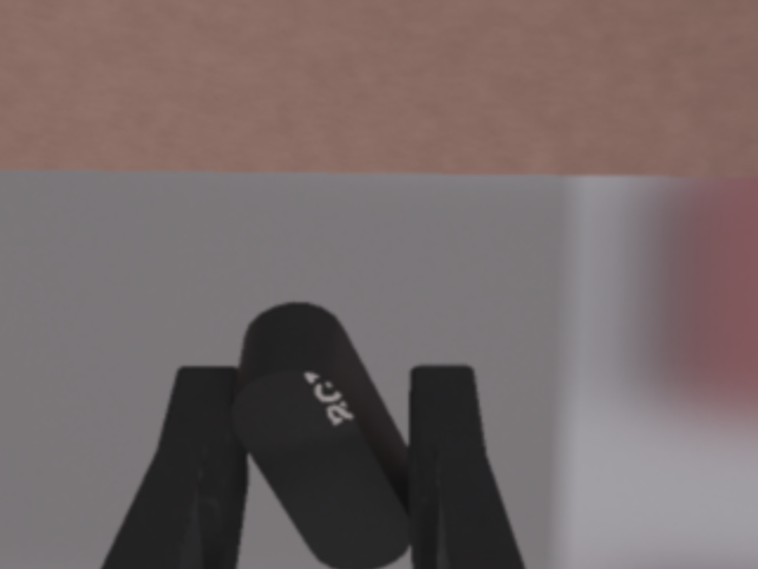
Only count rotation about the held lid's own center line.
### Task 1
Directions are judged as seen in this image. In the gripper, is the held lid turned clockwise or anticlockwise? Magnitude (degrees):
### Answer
Anticlockwise, 24°
